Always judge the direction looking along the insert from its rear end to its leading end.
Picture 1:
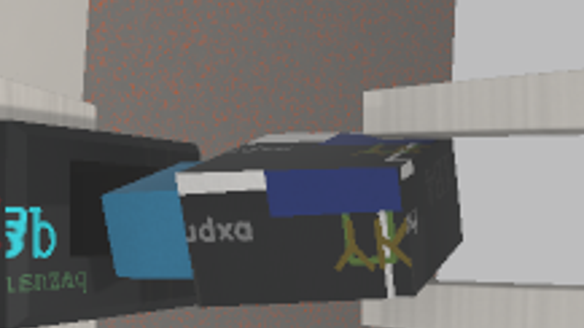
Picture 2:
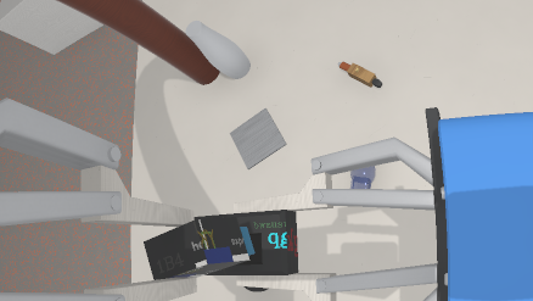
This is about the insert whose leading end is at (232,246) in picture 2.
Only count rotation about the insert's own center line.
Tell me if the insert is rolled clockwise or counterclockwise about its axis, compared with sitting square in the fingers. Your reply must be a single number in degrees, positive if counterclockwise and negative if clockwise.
15
